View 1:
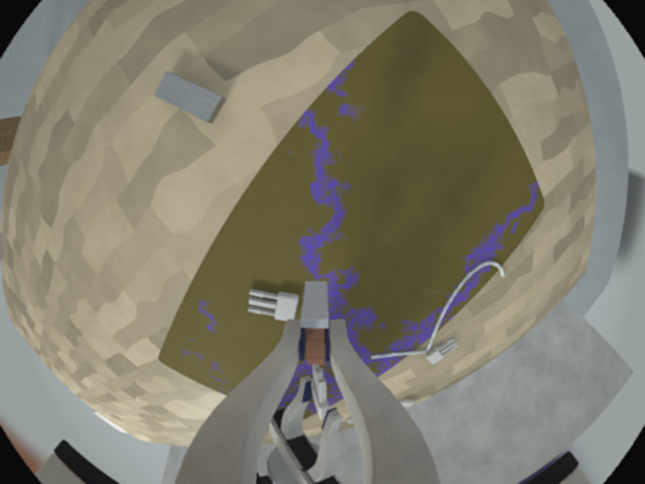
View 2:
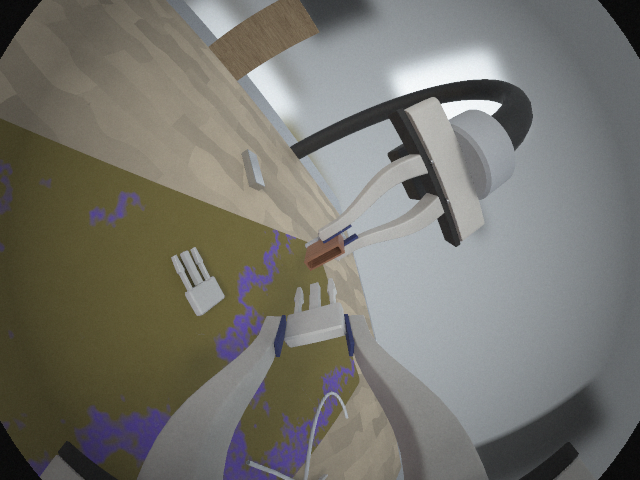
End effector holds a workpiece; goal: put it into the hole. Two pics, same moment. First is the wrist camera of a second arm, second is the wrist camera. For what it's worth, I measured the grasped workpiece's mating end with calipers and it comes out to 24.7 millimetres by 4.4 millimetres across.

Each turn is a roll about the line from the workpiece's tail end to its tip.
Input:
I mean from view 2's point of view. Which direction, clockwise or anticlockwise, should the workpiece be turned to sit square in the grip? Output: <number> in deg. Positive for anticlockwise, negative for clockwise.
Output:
-18

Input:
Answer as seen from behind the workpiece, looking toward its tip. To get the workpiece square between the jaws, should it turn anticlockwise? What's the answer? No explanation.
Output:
no

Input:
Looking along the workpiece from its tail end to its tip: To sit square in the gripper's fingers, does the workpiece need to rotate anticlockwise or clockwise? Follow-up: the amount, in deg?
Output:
clockwise, 18°

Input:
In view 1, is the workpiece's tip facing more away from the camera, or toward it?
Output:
toward

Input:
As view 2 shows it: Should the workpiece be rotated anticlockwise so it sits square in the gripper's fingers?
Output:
no
